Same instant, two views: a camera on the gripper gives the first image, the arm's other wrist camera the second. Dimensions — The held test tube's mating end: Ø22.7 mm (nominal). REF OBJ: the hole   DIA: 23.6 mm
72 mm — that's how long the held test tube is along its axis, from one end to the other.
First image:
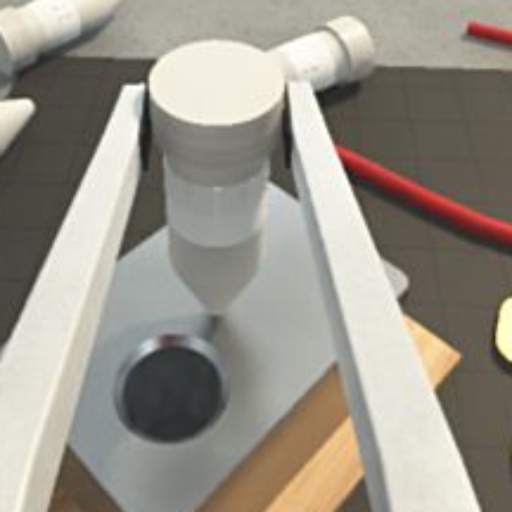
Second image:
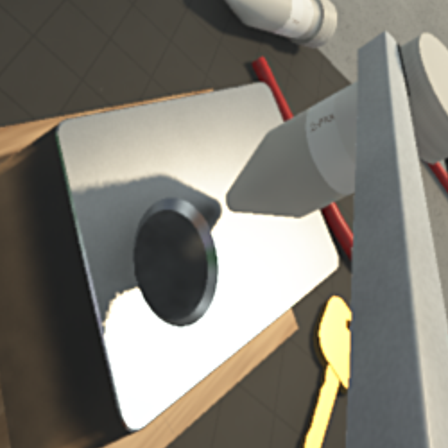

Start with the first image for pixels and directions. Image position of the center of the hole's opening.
x=171, y=385
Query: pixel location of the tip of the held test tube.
x=216, y=305
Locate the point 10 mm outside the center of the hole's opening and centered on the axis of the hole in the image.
x=169, y=360
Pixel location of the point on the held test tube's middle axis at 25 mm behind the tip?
x=216, y=238
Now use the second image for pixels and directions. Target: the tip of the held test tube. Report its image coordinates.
x=231, y=201
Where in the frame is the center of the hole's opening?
x=178, y=258
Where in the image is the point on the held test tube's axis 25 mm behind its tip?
x=301, y=164
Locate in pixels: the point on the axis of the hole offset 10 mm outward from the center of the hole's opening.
x=207, y=241
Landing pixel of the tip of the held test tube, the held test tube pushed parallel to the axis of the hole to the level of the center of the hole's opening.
x=222, y=206
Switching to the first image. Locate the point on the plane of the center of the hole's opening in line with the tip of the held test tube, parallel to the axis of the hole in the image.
x=216, y=314
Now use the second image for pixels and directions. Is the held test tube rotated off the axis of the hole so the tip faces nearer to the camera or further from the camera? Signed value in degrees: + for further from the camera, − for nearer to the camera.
-1
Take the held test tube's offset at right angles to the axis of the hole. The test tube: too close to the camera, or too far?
Too far
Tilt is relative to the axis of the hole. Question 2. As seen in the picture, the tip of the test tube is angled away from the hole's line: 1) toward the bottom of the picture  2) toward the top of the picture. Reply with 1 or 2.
2
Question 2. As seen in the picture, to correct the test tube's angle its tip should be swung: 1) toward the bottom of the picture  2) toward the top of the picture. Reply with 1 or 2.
1
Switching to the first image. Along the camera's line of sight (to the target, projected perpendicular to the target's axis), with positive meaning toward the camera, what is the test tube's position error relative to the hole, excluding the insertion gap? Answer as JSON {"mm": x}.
{"mm": -18}
